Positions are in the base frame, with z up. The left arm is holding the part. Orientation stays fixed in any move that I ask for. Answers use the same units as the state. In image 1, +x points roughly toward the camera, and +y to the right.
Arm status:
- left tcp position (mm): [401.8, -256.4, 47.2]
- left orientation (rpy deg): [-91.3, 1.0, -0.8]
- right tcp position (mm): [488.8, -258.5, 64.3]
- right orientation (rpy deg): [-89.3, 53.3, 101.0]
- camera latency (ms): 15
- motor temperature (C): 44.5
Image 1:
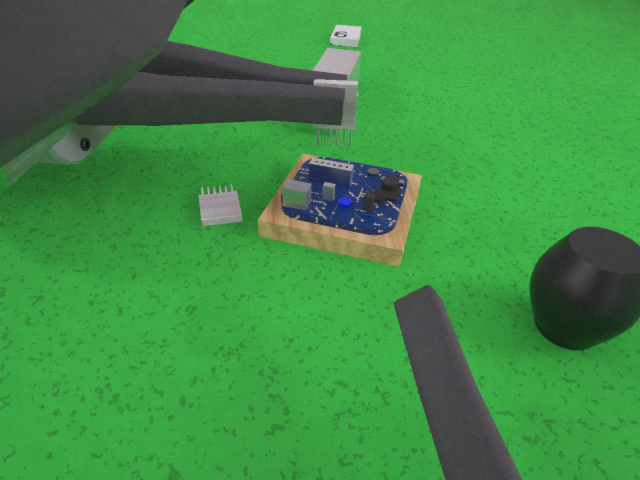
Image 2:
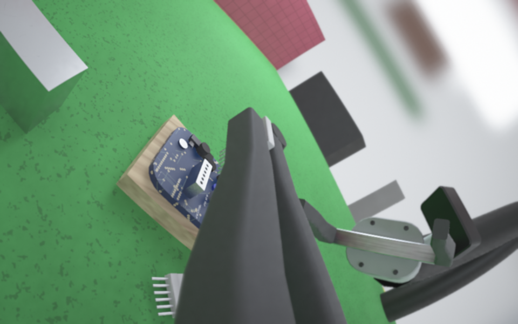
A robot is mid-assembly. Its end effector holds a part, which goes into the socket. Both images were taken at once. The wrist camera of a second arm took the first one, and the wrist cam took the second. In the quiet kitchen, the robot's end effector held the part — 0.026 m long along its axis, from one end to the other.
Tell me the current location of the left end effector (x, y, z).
[401.8, -256.4, 47.2]

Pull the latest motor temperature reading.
44.5 C
